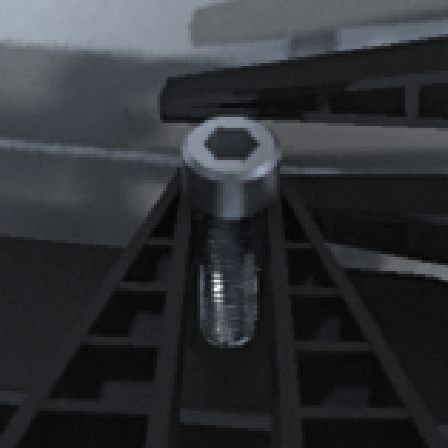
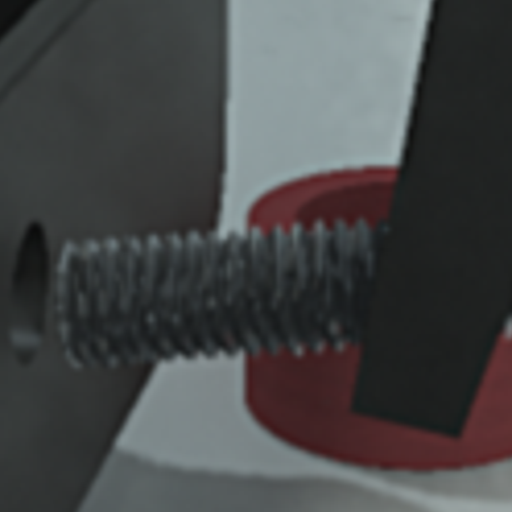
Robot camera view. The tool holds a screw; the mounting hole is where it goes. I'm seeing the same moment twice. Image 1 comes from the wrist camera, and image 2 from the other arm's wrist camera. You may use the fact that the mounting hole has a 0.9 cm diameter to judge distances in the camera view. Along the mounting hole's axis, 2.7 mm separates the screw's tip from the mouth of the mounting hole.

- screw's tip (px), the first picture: (227,328)
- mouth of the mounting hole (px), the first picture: (219,342)
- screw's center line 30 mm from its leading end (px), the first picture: (230,171)
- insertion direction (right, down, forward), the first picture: [-0.08, 0.86, 0.50]
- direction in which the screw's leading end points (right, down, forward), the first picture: [-0.02, 0.78, 0.62]
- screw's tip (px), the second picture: (69,305)
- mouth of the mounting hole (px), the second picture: (30,293)
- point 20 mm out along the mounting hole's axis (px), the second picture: (352,322)
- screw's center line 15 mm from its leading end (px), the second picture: (312,288)
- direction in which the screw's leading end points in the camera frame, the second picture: [-0.99, 0.06, 0.16]
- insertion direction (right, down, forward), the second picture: [-0.99, -0.10, 0.14]
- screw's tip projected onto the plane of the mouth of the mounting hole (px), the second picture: (26,301)
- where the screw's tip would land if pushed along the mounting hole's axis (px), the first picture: (225,342)
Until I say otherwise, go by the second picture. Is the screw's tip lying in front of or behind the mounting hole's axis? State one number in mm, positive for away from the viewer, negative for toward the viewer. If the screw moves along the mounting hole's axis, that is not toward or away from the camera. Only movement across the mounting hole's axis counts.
-1
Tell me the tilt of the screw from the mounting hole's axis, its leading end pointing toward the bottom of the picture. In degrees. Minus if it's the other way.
9
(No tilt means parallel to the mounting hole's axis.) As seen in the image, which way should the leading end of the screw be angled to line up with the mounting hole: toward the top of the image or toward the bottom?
top
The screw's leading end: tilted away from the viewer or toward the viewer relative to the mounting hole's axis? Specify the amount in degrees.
away, 1°
